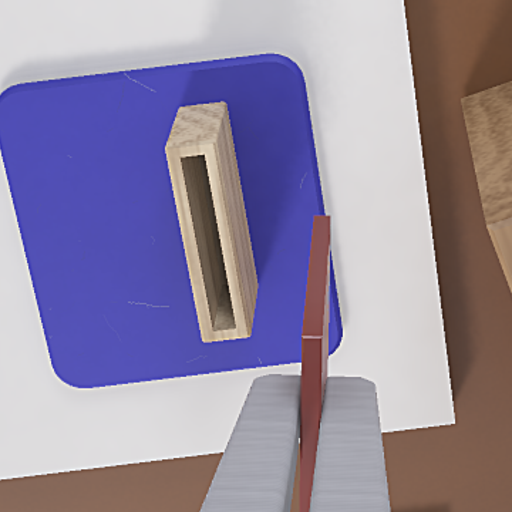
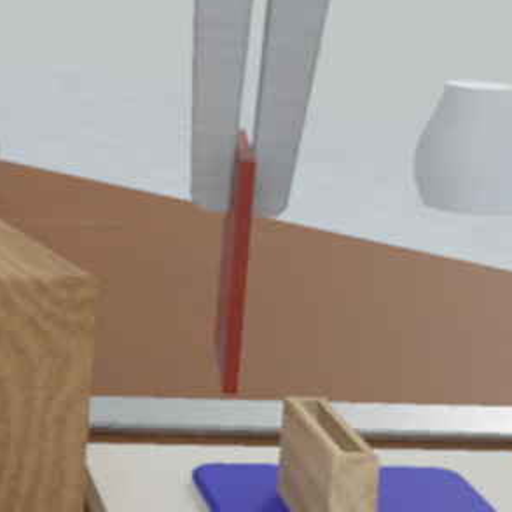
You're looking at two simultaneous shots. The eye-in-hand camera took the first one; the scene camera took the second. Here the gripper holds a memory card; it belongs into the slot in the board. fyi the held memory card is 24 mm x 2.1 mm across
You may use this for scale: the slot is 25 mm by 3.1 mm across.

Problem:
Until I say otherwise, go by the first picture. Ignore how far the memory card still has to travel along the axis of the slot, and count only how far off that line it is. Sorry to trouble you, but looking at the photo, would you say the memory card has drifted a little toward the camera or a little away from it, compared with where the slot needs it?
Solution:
away
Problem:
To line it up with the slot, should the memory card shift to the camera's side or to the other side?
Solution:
the camera's side
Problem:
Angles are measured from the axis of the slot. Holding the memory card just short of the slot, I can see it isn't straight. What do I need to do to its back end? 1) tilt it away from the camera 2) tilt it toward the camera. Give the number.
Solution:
1
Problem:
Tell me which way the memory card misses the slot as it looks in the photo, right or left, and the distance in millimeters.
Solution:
Right, 15.0 millimeters
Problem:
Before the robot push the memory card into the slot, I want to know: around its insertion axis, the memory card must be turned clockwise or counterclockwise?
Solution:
Counterclockwise
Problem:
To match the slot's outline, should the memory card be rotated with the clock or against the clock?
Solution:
against
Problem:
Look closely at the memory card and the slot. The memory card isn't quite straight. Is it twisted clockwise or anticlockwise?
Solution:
clockwise
